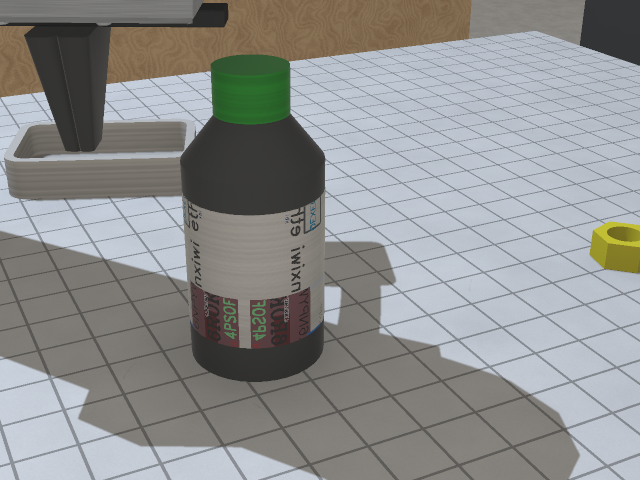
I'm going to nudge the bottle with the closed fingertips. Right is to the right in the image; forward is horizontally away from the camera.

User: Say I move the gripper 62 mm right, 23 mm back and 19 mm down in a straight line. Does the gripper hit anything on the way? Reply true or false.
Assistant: true
